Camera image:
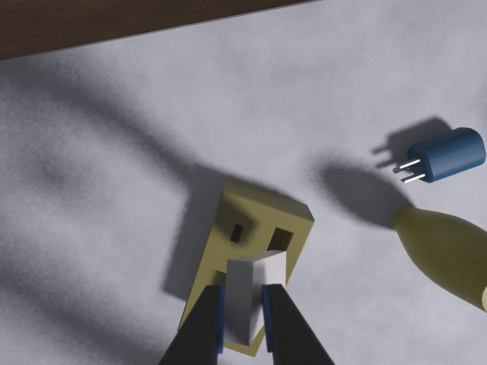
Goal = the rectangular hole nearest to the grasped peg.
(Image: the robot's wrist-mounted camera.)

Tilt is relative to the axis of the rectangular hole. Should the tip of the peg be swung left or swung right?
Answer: It should be swung left.
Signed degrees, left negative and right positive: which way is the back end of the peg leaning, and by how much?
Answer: -9°
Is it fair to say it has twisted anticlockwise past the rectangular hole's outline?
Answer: Yes
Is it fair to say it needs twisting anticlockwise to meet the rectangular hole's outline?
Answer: No
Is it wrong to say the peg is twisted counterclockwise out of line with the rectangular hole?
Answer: No
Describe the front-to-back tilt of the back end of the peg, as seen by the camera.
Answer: Leaning toward the camera
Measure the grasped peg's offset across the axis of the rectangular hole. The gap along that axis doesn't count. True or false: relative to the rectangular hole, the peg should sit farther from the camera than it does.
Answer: False
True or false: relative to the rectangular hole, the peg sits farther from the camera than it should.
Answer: True
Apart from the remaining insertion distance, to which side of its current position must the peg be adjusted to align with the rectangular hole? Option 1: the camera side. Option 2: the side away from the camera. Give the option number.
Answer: 1
